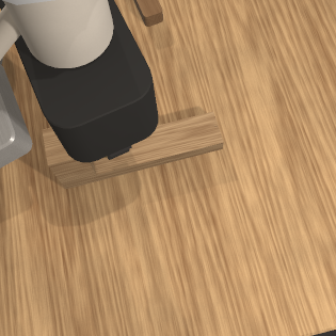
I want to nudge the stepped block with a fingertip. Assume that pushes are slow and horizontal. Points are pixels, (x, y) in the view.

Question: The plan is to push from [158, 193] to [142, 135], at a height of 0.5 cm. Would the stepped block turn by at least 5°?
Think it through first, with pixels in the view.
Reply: In the view, it goes mostly up.
The center of mass is at [114, 151]. Projected to the push's height, it's at [117, 157].
The push's line passes right of the center of mass.
Pushing up, right of the center of mass, turns it counterclockwise.
Answer: Yes.
